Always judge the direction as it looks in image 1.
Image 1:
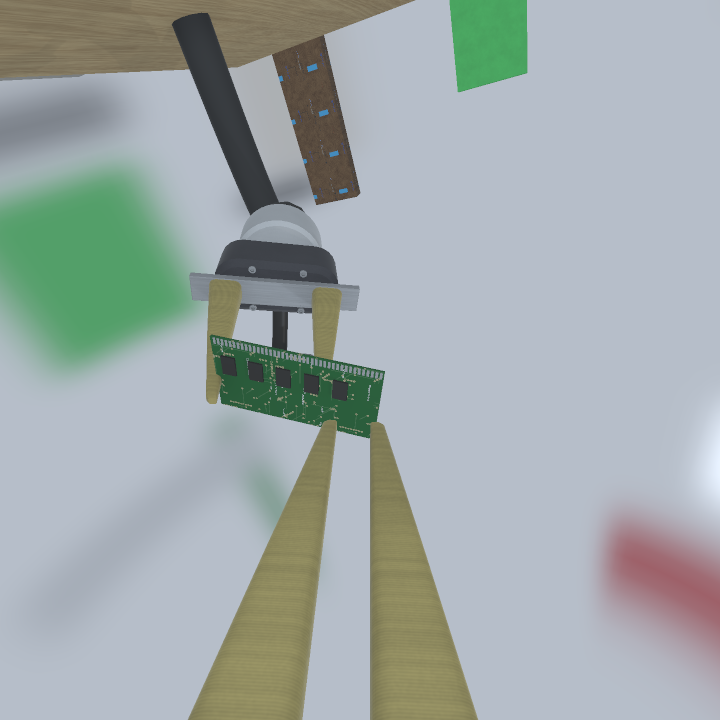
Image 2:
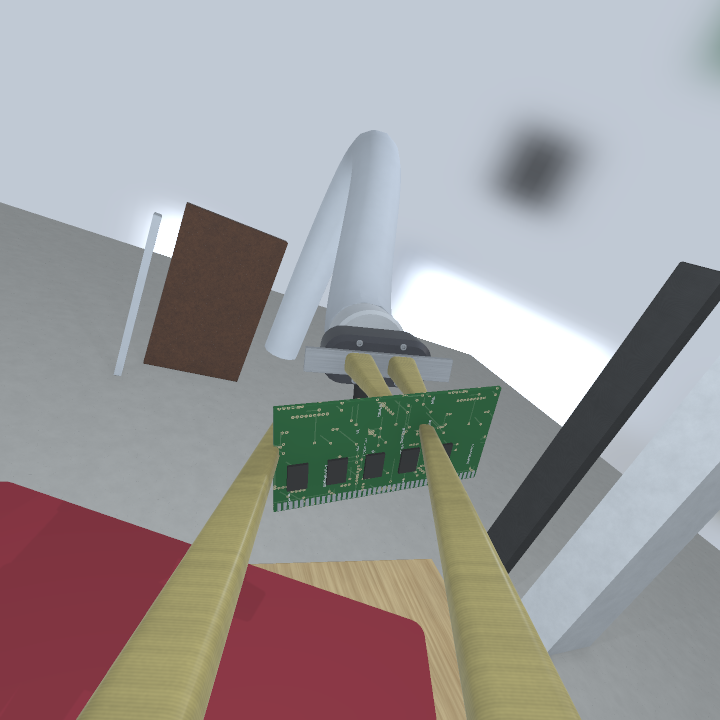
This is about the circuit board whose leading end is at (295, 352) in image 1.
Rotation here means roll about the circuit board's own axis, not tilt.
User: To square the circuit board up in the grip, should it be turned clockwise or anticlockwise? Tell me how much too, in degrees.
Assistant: 19° anticlockwise
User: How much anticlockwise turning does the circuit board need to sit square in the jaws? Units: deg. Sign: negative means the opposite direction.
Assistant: 19
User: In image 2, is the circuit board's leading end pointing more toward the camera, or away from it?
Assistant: away
